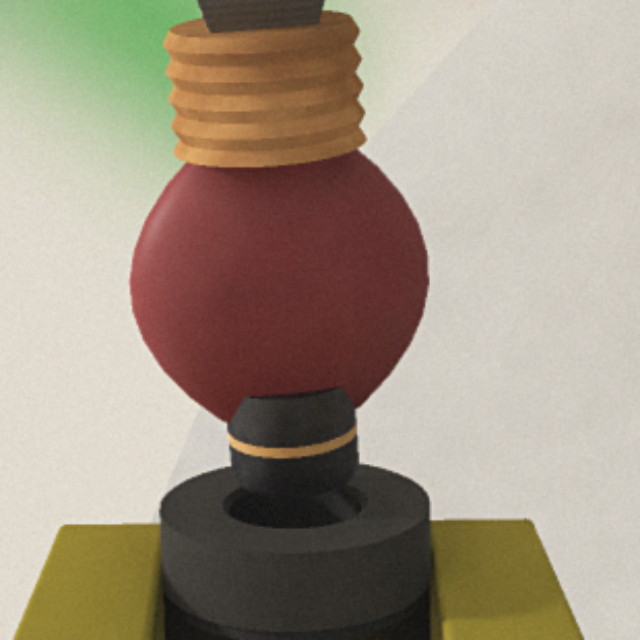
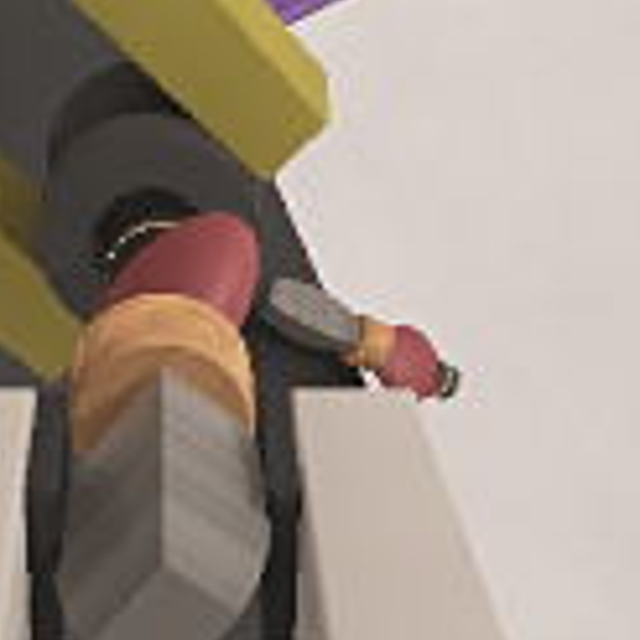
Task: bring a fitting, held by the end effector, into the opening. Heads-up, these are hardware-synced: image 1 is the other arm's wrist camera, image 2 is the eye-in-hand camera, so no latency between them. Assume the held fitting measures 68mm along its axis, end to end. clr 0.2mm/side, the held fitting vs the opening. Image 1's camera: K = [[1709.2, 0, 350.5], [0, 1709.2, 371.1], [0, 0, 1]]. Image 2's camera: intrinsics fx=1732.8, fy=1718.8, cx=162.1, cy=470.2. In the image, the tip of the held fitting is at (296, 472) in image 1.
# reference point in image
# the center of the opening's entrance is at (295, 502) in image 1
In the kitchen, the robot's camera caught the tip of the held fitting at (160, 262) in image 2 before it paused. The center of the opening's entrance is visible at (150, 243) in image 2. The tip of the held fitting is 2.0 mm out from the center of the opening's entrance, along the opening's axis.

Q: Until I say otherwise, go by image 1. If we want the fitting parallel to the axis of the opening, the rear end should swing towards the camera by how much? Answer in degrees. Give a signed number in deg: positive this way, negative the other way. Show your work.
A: Tip at (296, 472)
30 mm back along its center line: (267, 114)
If it were straight, that would be at (288, 110)
The difference has a component of 3.2 px towards the camera
At about 1.65 px/mm, that's 3.2 / 1.65 = 1.9 mm
Its rear end leans asin(1.9 / 30) = 4° that way, so its tip points away from the camera
Final answer: -4

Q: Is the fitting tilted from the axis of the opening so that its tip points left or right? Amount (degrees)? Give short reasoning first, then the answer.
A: Tip at (296, 472)
30 mm back along its center line: (267, 114)
If it were straight, that would be at (288, 110)
The difference has a component of 20.4 px left
At about 12.89 px/mm, that's 20.4 / 12.89 = 1.6 mm
Its rear end leans asin(1.6 / 30) = 3° that way, so its tip points right
Final answer: Right, 3°

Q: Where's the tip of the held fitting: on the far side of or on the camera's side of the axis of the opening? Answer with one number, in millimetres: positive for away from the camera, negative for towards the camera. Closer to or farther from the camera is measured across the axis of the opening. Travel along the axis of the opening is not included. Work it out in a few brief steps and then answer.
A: Image 1: tip at (296, 472), opening at (295, 502)
Image 2: tip at (160, 262), opening at (150, 243)
Let g be the gap along the axis, d the offset away from image 1's camera, and s the offset to the right in image 1
s ≈ 0.1 mm
In image 1 it looks 2.4 mm out along the axis: 0.94 g + 0.35 d = 2.4
In image 2 it looks 1.0 mm across the axis (right is positive): 0.72 d - 0.7 s = 1.0
Solving: g = 2.0 mm, d = 1.5 mm
Final answer: 1.5

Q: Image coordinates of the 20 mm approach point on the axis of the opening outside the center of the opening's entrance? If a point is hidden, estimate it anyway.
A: (290, 265)

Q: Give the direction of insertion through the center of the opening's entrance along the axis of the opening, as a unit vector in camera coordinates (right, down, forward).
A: [0.01, 0.96, 0.27]

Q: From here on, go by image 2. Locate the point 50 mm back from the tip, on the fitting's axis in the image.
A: (162, 501)

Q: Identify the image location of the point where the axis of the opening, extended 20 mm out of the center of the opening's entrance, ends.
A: (151, 336)

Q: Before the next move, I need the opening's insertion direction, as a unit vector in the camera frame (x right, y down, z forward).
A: [-0.01, -0.53, 0.85]

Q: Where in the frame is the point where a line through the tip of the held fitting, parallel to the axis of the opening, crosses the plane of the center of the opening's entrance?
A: (160, 254)

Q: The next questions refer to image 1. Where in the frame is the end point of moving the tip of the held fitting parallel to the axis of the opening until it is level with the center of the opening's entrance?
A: (296, 495)
